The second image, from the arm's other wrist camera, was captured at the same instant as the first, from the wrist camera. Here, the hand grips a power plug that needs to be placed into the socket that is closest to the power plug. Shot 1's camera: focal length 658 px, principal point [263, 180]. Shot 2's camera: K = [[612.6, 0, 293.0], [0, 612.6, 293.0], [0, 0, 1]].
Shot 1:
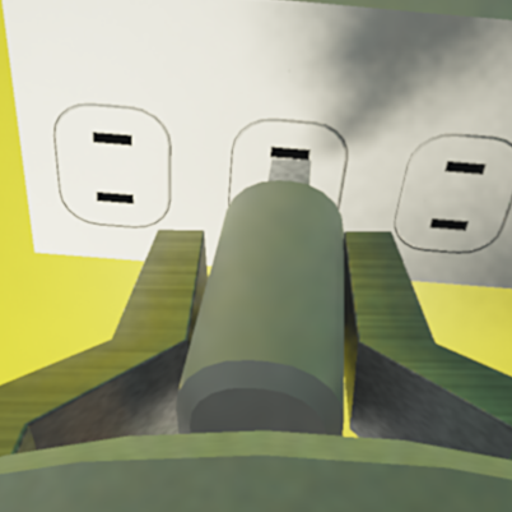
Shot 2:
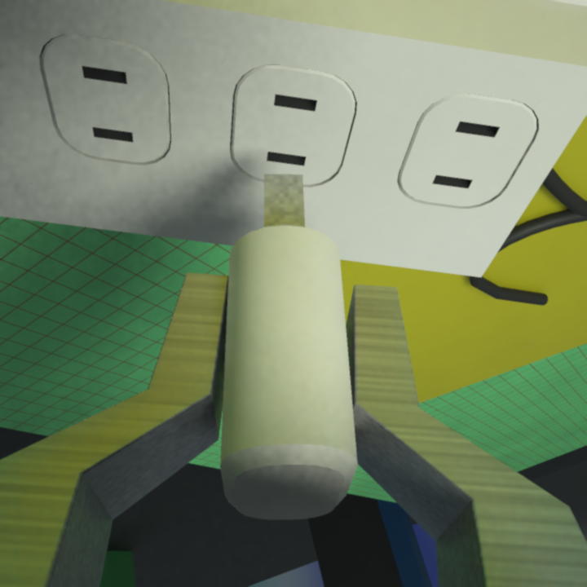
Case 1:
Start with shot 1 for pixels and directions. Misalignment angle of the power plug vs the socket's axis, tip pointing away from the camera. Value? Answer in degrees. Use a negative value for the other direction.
+1

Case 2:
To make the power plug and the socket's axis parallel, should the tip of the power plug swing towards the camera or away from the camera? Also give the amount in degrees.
towards, 1 deg

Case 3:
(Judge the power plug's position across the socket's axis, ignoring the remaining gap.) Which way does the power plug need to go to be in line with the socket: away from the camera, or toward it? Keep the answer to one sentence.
It needs to go away from the camera.

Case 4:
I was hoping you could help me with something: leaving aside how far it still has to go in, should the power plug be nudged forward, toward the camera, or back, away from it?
back

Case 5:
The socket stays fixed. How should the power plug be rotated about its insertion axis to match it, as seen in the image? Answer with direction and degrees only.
clockwise 5 degrees

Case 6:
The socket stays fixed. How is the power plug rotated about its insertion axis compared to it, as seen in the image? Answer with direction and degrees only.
counterclockwise 5 degrees

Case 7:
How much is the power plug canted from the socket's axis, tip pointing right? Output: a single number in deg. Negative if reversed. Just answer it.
+5

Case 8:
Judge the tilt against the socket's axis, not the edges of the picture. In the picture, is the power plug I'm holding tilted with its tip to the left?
No
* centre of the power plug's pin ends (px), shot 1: [290, 195]
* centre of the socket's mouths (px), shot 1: [286, 183]
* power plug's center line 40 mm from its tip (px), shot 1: [267, 387]
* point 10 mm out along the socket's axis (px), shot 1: [287, 214]
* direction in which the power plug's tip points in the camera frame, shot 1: [0.10, -0.52, 0.85]
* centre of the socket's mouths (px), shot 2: [290, 132]
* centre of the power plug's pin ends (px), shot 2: [282, 202]
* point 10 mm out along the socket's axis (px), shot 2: [287, 171]
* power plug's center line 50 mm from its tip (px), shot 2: [287, 493]
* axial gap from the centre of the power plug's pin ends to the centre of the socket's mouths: 12.2 mm
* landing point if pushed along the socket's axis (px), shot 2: [286, 154]
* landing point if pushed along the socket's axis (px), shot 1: [289, 158]
